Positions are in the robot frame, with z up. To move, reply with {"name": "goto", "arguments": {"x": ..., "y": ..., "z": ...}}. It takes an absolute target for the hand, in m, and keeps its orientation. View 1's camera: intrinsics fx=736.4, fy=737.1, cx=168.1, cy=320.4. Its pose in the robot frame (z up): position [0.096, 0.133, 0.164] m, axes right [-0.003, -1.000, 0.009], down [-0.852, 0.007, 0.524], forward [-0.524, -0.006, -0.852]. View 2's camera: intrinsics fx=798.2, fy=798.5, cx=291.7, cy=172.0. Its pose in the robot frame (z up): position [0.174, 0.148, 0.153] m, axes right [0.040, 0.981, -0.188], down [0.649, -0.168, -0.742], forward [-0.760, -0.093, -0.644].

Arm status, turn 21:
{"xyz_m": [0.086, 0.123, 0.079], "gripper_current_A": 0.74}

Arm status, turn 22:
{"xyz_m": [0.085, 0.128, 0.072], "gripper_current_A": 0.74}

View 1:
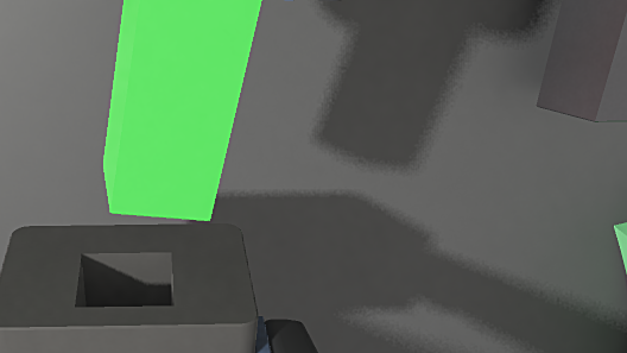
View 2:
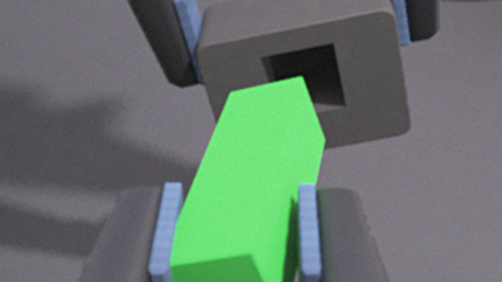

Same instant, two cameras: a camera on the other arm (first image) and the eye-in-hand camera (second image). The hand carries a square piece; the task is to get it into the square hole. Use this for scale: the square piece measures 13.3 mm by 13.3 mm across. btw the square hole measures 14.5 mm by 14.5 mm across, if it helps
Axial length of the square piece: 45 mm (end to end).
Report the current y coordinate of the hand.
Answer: 0.128
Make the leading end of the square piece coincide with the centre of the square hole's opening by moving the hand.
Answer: {"name": "goto", "arguments": {"x": 0.069, "y": 0.133, "z": 0.067}}
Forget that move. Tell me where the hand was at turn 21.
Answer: [0.086, 0.123, 0.079]
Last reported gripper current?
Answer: 0.74 A
